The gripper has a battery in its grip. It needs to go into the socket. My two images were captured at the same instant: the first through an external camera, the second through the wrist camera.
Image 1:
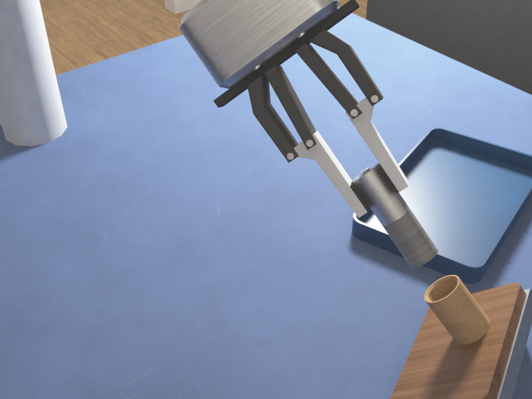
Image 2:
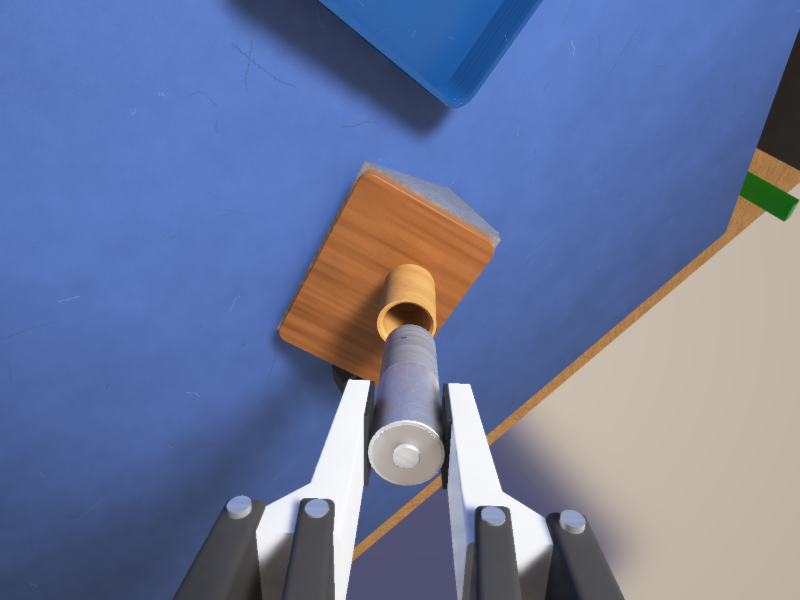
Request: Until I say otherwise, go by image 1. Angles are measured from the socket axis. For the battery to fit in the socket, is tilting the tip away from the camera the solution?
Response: Yes

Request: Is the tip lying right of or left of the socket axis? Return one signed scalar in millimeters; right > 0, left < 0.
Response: +2.5

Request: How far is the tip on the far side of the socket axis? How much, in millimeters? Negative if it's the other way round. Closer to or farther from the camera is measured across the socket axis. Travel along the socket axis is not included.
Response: +2.8
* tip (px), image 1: (424, 259)
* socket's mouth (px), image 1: (441, 288)
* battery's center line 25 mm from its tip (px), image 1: (403, 228)
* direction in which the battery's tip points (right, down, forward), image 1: [0.57, 0.82, 0.07]
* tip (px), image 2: (409, 347)
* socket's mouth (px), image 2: (406, 325)
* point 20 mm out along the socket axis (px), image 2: (404, 350)
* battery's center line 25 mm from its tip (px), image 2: (409, 376)
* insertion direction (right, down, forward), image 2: [0.05, -0.47, 0.88]
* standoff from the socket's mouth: 22.8 mm
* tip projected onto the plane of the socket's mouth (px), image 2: (411, 319)
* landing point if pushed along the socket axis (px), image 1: (443, 284)
